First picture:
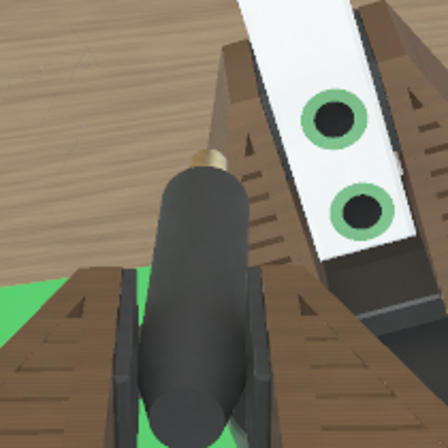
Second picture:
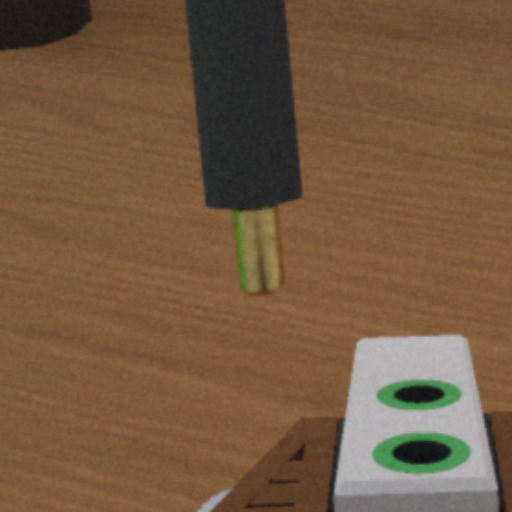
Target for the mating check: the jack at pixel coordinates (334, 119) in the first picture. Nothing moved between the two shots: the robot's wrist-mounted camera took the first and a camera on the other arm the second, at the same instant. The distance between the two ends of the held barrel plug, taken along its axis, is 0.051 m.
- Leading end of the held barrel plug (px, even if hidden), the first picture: (208, 164)
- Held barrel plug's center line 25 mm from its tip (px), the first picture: (199, 267)
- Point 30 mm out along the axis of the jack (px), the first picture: (364, 229)
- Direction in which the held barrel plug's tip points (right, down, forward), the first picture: [0.05, -0.28, 0.96]
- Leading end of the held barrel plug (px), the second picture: (263, 292)
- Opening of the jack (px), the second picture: (419, 394)
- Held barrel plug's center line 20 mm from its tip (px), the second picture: (247, 124)
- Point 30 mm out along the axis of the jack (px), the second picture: (412, 136)
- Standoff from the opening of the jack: 11 mm
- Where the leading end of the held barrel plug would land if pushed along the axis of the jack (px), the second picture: (267, 385)
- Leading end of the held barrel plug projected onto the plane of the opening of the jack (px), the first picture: (207, 126)
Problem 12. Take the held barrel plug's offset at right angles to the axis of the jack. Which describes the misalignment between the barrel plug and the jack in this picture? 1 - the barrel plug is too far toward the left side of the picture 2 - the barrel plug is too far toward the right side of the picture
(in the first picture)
1
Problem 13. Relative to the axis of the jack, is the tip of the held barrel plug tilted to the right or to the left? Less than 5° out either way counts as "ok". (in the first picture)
ok
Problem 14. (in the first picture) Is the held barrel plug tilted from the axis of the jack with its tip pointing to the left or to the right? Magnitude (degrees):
3° right
